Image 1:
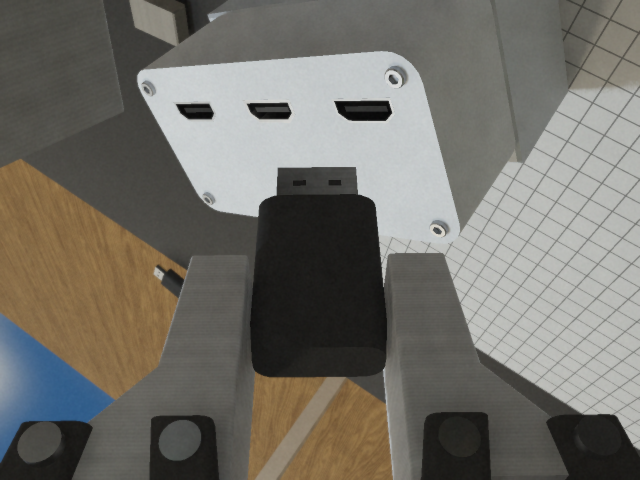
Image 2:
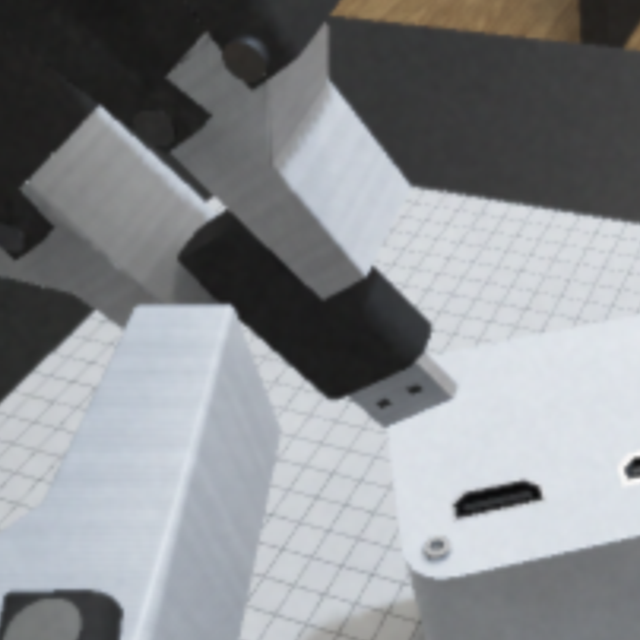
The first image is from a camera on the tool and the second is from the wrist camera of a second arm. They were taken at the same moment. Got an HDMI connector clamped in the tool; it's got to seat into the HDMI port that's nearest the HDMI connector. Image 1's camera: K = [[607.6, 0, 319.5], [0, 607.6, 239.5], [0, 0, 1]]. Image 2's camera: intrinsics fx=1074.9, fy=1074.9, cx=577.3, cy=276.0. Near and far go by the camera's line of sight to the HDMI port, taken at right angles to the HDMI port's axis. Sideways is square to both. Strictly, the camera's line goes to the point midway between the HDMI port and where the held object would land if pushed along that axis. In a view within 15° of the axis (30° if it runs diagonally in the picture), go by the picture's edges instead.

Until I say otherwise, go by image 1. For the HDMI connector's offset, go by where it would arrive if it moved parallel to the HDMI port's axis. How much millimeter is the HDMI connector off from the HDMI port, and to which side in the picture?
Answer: 2 mm to the right

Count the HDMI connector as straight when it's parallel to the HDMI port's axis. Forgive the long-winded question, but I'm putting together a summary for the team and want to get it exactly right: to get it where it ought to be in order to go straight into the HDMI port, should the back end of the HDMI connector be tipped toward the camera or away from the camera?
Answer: Away

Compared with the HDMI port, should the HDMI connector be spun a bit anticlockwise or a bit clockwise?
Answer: anticlockwise

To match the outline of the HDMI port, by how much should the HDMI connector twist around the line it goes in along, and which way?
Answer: Anticlockwise, 23°.

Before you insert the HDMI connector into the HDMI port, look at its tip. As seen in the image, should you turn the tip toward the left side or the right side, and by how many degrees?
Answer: The right side, 28 degrees

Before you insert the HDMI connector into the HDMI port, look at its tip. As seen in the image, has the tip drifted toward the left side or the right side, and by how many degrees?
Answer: The left side, 28 degrees

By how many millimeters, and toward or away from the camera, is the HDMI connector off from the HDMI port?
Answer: 9 mm toward the camera.
